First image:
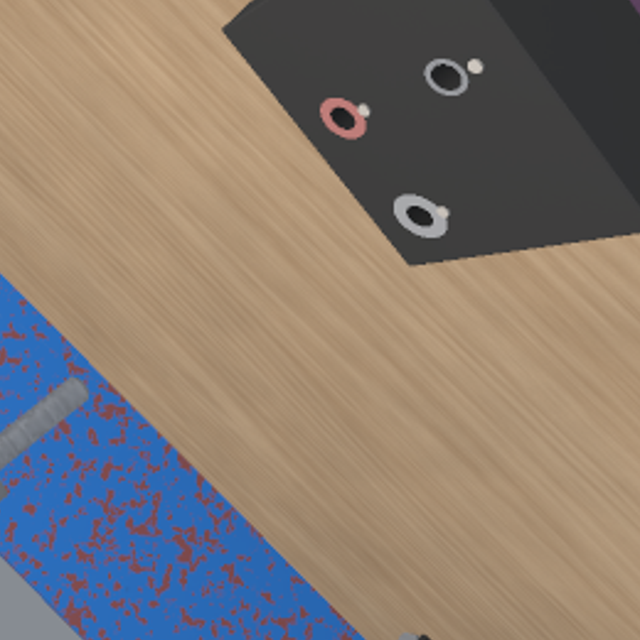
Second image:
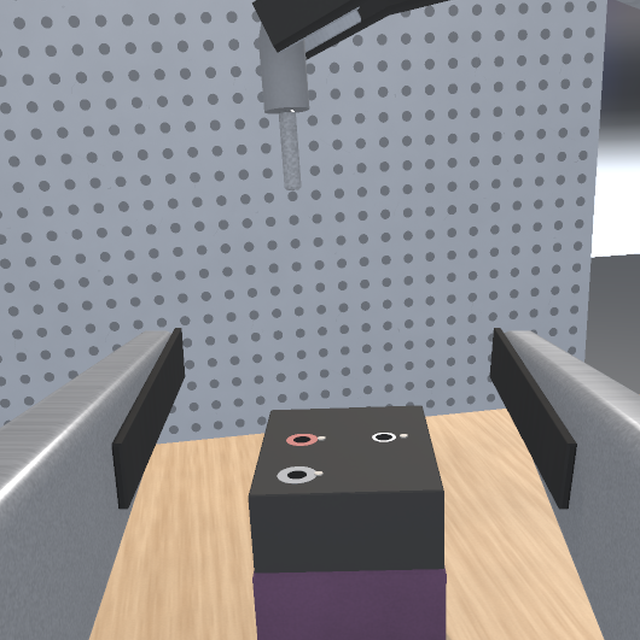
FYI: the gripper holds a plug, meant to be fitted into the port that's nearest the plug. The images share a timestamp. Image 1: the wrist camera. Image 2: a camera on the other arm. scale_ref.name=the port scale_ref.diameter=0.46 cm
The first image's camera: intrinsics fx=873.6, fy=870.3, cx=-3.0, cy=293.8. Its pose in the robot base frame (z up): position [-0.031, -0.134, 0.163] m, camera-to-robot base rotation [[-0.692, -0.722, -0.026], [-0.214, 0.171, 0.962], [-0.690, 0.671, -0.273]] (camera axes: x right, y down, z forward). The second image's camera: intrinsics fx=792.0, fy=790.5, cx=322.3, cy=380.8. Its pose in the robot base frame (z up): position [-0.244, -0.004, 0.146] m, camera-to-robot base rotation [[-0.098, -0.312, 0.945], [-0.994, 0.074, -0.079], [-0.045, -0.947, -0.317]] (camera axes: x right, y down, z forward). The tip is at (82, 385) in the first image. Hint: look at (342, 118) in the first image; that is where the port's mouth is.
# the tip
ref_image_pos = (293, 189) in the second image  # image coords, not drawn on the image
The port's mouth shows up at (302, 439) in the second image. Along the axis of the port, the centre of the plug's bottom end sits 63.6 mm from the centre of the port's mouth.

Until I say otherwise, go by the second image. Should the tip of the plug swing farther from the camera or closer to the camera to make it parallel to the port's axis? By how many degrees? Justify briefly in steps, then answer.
If it were straight, the plug would be seen about 85° from end-on
It's seen about 93° from end-on
Its tail end leans 93 - 85 = 8° farther from the camera, so its tip points closer to the camera
Final answer: Farther, 8°
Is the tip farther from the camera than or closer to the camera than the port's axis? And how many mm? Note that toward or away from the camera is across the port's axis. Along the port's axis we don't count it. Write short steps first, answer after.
The second image: tip at (293, 189), port at (302, 439)
The first image: tip at (82, 385), port at (342, 118)
Let g be the gap along the axis, d the offset away from the second image's camera, and s the offset to the right in the second image
s ≈ 1.3 mm
In the second image it looks 59.1 mm out along the axis: 0.92 g + 0.39 d = 59.1
In the first image it looks -0.7 mm across the axis (right is positive): -0.97 d + 0.23 s = -0.7
Solving: g = 63.8 mm, d = 1.0 mm
Final answer: Farther, 1.0 mm
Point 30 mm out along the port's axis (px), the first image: (229, 238)
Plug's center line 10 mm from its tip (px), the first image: (28, 428)
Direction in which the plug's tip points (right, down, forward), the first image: [0.78, -0.57, 0.26]
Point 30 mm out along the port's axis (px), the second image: (295, 328)
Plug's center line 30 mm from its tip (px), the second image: (282, 56)
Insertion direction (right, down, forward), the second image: [0.04, 0.95, 0.32]
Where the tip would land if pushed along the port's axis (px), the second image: (306, 437)
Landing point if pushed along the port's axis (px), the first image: (344, 111)
